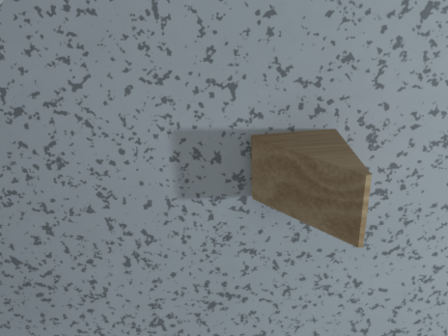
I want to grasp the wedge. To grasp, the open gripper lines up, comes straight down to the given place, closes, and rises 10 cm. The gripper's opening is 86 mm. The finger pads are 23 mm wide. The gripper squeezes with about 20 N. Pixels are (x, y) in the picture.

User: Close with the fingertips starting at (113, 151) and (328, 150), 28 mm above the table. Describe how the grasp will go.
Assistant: A finger hits the wedge on the way in.
